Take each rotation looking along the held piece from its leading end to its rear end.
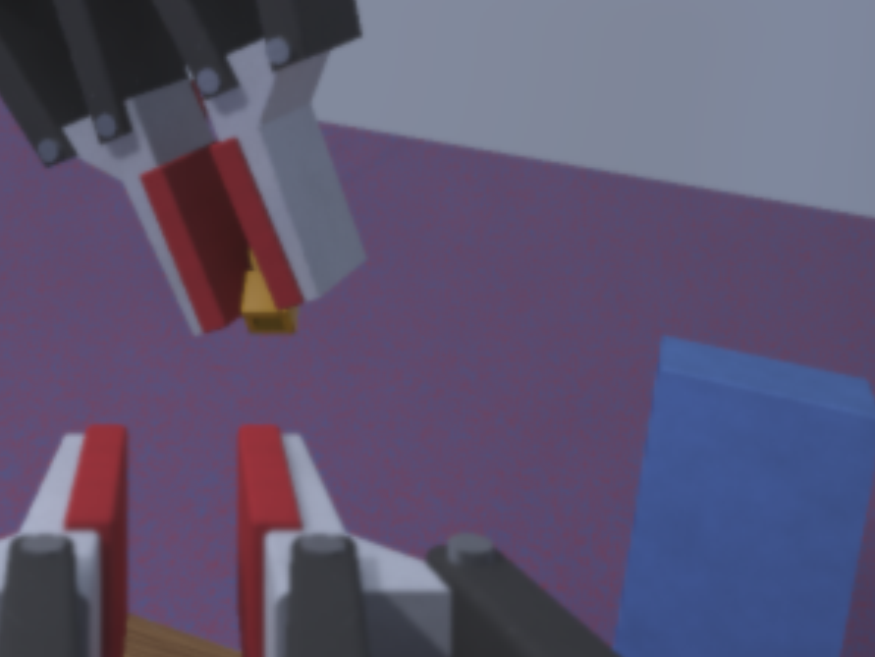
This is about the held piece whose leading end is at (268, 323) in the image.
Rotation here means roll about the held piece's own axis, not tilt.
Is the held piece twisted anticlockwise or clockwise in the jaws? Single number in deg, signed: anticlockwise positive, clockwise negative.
-23
